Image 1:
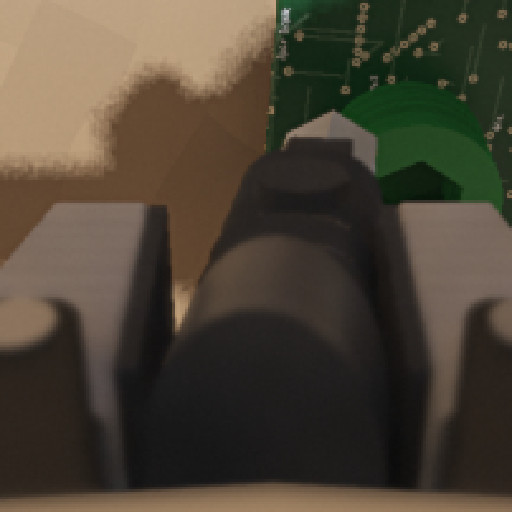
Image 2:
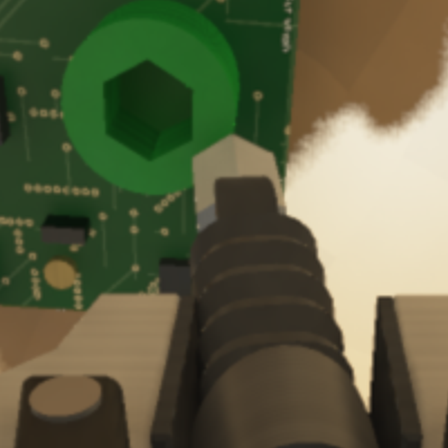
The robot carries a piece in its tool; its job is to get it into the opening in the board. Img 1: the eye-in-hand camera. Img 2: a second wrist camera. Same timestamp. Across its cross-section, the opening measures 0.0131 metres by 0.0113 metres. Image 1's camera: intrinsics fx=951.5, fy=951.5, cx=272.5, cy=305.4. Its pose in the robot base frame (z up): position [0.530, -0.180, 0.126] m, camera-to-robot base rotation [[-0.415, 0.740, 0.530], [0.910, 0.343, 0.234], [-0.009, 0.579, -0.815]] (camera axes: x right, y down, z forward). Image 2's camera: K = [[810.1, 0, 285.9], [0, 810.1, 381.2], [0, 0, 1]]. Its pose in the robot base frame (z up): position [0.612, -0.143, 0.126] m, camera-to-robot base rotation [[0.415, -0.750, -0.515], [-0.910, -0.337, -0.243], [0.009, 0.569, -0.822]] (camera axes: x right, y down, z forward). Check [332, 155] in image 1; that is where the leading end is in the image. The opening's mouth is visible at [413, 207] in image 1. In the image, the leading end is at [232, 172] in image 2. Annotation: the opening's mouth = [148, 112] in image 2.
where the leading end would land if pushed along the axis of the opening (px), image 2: [233, 169]
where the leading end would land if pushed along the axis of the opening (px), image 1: [331, 151]
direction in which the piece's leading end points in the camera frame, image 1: [0.12, -0.47, 0.87]
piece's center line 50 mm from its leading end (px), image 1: [284, 382]
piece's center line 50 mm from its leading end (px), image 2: [276, 441]
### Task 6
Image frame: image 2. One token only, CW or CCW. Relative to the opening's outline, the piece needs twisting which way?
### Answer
CW
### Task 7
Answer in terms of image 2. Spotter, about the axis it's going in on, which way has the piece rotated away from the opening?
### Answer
Counterclockwise
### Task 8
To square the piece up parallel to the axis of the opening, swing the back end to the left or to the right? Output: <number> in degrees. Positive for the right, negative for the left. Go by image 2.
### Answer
-8
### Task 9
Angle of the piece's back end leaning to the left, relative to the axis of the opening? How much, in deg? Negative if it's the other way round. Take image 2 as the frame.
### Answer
-8
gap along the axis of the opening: 1.0 mm
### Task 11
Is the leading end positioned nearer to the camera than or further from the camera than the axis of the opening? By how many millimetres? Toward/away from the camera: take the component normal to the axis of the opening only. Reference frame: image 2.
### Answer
further, 3.9 mm
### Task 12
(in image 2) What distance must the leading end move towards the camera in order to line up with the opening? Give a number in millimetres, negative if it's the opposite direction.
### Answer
3.9
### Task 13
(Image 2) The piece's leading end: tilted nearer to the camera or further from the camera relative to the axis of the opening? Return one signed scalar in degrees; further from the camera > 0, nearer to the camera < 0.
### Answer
-4
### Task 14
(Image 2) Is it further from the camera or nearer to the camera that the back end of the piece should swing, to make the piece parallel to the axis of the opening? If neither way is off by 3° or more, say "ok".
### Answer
nearer
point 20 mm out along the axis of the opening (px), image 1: [434, 298]
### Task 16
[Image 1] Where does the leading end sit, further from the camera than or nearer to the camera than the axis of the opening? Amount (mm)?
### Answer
nearer, 9.6 mm
